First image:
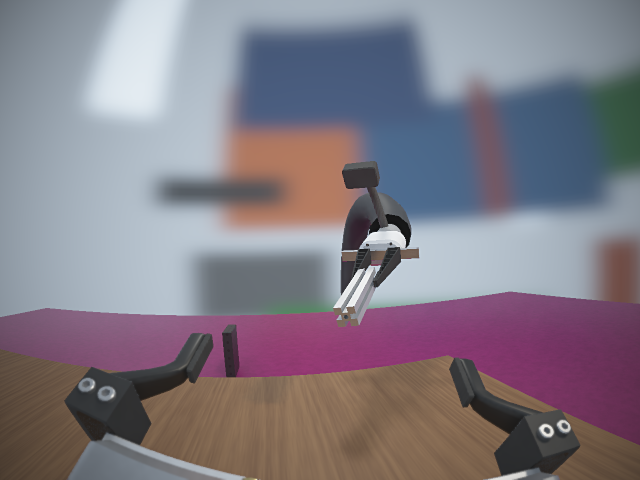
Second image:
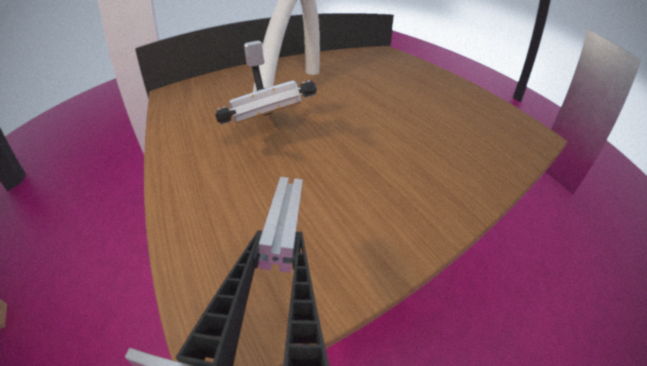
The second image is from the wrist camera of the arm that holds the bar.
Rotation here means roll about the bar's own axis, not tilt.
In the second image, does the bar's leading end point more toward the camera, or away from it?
Away
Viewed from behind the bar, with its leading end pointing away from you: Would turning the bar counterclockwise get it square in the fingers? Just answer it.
Yes
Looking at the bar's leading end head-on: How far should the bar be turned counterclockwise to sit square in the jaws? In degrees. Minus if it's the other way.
-7
